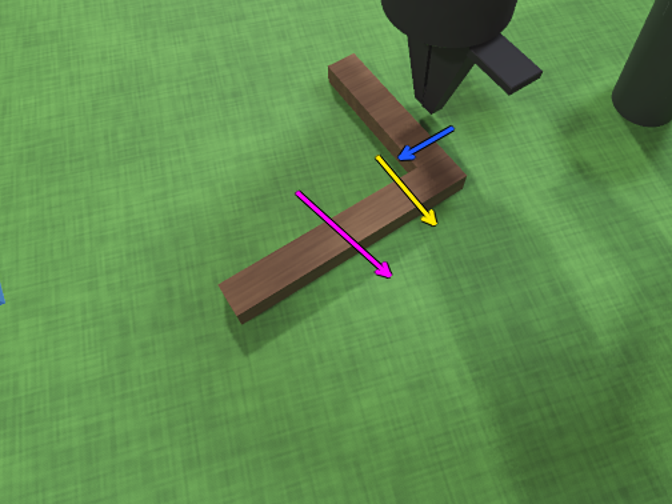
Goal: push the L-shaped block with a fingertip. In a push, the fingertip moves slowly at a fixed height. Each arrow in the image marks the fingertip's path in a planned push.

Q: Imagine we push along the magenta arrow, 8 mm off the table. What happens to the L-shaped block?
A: It slides, and turns counterclockwise by about 30° (seen from above).
